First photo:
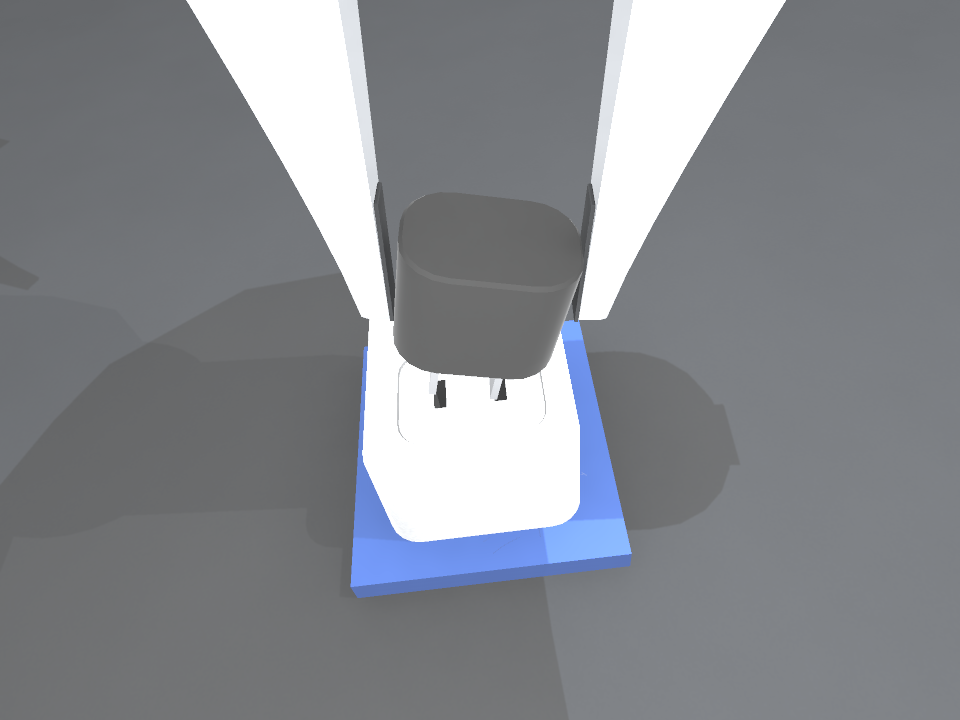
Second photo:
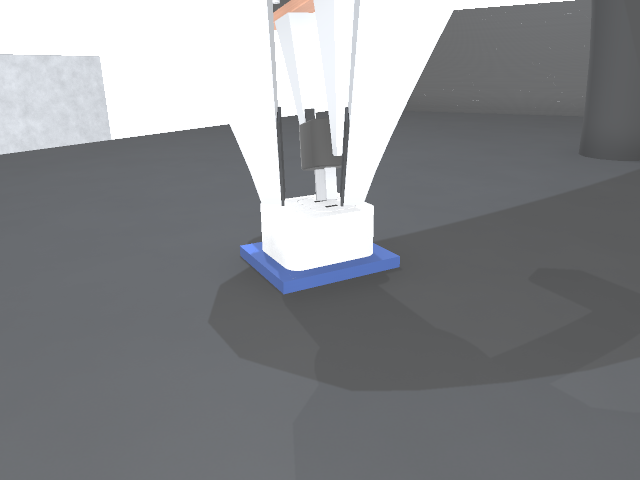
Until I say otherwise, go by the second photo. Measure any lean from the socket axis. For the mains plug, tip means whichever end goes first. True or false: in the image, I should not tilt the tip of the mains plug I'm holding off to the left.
False
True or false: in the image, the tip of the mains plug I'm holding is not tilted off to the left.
True
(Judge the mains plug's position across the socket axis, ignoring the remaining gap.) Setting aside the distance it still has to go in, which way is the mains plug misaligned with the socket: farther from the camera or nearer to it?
Nearer
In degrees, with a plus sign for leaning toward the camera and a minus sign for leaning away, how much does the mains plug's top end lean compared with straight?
-14°
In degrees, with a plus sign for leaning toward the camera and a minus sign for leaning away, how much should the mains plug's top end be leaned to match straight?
+14°
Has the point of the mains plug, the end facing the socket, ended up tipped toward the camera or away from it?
Toward the camera
